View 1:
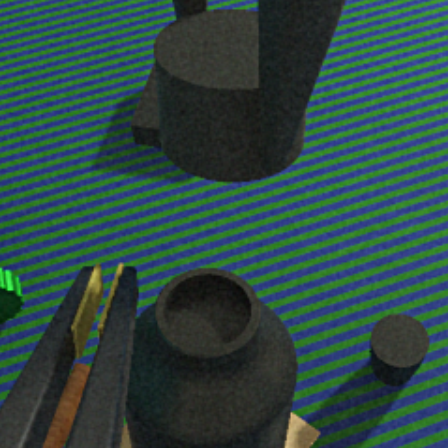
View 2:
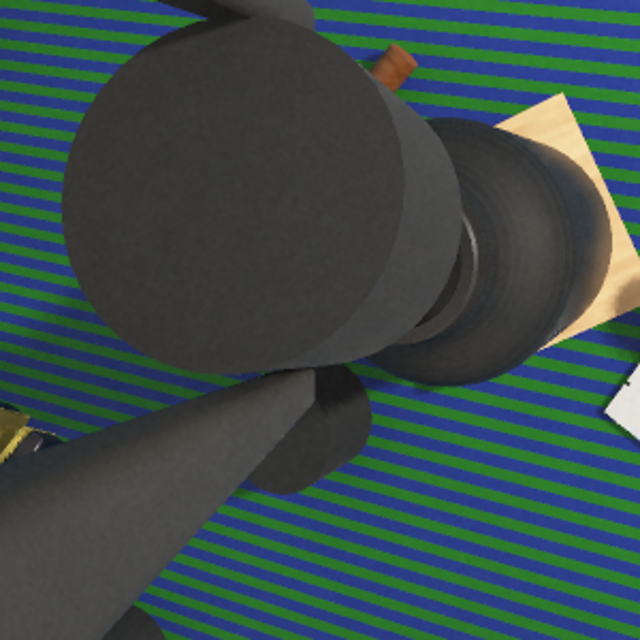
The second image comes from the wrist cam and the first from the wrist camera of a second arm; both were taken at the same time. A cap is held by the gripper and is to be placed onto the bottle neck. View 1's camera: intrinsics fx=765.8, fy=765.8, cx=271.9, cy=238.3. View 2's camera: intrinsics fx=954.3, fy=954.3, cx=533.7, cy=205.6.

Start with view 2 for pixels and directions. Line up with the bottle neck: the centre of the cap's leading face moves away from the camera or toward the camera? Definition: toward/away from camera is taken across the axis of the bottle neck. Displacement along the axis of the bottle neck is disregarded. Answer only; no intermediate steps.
away
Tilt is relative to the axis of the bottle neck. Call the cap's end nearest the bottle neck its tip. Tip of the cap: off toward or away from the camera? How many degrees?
Away, 3°
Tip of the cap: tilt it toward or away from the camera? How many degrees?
Toward, 3°
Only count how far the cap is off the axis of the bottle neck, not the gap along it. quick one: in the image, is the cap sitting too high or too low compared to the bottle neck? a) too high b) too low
a
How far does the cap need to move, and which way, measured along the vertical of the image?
8.0 mm toward the bottom
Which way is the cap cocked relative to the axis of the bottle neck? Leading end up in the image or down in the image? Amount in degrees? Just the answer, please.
down, 7°
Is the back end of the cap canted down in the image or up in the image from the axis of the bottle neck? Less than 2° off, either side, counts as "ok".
up
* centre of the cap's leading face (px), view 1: (232, 137)
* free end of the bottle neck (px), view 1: (207, 309)
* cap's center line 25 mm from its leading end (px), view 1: (232, 58)
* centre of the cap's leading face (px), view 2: (322, 220)
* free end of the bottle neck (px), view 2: (394, 260)
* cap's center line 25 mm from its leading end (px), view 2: (242, 194)
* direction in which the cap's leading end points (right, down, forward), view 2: [0.15, 0.13, 0.98]
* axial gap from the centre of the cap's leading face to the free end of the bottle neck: 65.7 mm
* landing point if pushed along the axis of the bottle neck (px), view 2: (452, 215)
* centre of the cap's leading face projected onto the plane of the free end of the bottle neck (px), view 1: (229, 275)
